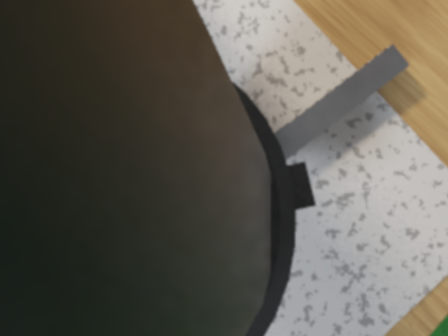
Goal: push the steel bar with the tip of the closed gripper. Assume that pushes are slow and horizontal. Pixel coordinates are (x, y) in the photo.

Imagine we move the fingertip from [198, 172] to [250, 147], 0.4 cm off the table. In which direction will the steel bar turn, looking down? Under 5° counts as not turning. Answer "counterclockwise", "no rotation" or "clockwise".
no rotation
